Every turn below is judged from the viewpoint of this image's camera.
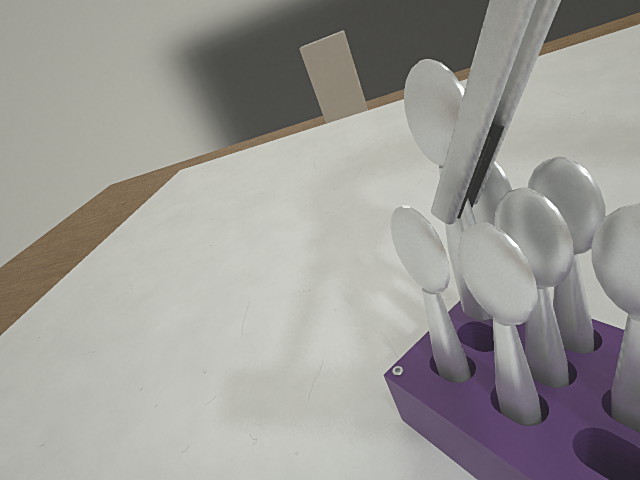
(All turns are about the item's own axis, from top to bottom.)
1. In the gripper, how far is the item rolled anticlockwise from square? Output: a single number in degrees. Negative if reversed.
7
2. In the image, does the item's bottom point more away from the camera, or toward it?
Away
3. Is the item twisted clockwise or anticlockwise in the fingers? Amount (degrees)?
Anticlockwise, 7 degrees
